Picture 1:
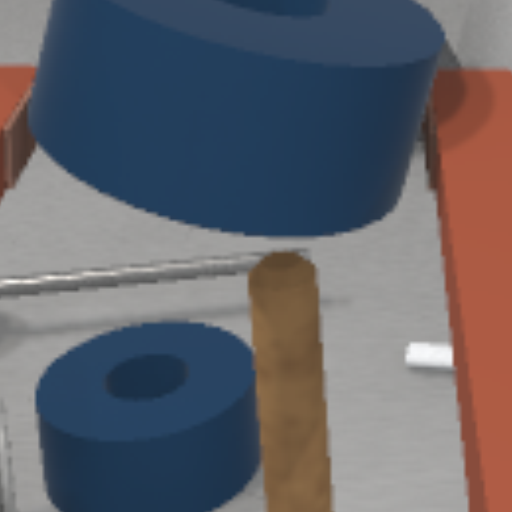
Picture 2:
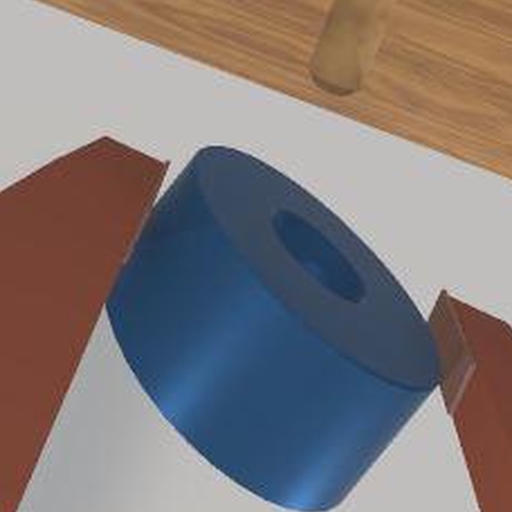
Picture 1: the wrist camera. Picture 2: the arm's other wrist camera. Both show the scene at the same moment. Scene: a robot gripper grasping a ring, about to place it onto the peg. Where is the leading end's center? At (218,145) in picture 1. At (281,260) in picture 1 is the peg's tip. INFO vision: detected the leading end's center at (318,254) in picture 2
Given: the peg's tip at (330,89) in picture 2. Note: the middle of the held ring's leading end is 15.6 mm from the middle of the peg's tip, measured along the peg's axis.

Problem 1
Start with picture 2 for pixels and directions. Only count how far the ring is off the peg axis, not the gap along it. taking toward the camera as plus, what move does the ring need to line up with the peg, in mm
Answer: -7.3 mm
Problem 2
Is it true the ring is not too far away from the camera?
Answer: Yes
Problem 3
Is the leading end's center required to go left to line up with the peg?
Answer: Yes
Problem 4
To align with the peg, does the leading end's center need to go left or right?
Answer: Left
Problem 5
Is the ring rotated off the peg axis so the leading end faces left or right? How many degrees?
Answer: Right, 18 degrees
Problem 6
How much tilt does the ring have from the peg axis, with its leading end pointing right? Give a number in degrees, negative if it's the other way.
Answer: 18
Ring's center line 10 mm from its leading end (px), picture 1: (243,43)
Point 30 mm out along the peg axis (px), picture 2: (239,324)
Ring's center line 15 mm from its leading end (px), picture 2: (232,359)
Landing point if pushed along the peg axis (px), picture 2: (369,121)
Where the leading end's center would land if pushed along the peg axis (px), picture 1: (231,303)
